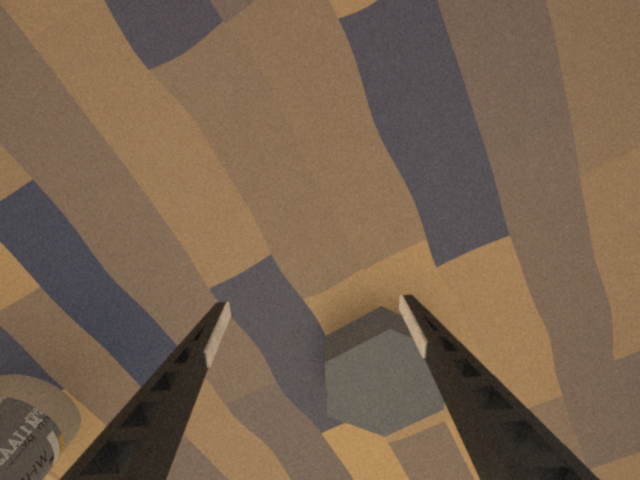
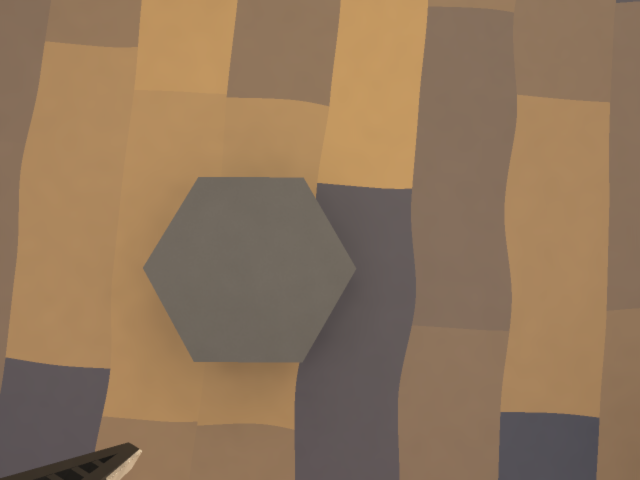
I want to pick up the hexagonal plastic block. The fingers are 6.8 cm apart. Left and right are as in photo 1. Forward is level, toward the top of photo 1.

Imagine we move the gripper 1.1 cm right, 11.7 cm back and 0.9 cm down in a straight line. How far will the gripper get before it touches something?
All the way
